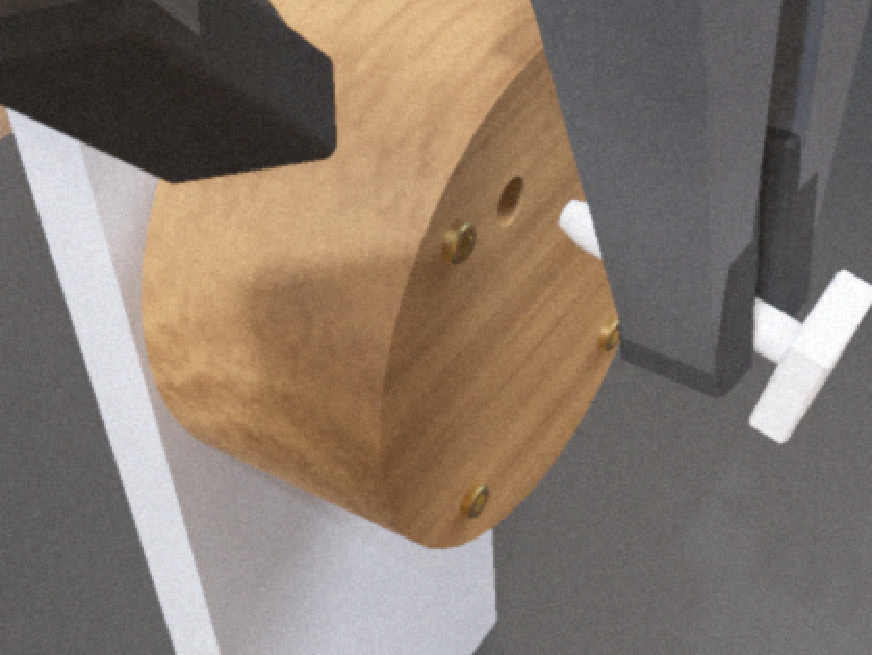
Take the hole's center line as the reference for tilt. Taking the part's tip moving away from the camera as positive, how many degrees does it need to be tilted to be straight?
10°
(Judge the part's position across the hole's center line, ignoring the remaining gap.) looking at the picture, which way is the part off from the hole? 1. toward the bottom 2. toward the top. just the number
2
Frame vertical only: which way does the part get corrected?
Toward the bottom
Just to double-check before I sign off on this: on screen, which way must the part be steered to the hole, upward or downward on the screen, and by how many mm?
Downward, 1.0 mm
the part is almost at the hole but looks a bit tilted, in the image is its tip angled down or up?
its tip is angled up.
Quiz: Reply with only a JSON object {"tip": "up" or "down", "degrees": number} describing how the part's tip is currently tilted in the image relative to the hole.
{"tip": "up", "degrees": 10}
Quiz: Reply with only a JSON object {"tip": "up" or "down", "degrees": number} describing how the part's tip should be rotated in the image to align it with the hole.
{"tip": "down", "degrees": 10}
